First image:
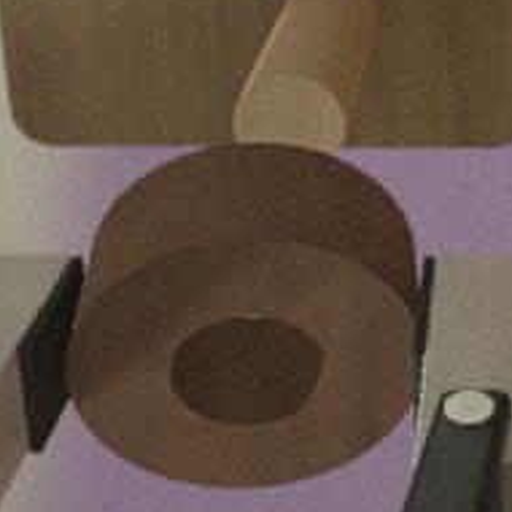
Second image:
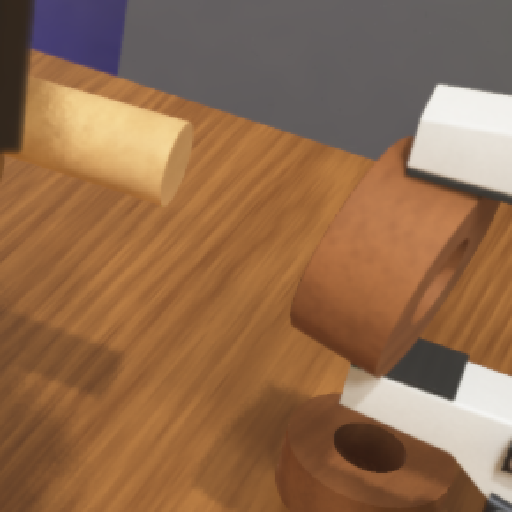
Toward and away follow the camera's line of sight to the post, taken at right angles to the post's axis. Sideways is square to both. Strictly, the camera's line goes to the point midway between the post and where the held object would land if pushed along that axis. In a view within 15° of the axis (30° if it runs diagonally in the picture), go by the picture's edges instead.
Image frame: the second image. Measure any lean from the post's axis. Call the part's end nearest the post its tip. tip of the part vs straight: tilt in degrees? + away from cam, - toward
+6.1°

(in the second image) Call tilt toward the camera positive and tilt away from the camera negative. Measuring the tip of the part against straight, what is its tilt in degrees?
-6.1°

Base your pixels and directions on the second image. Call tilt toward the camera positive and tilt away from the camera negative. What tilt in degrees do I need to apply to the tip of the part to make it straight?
+6.1°

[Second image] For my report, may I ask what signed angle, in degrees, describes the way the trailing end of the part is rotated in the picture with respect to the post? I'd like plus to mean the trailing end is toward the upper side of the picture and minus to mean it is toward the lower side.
-12.5°

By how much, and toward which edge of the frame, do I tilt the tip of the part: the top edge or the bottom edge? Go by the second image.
12.5° toward the bottom edge

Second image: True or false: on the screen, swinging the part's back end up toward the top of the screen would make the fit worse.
False

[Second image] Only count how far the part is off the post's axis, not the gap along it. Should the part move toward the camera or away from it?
away

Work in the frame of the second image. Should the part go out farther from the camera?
Yes

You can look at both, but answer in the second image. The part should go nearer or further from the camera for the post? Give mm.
Further, 1.1 mm.

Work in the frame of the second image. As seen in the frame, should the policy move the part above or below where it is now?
Above
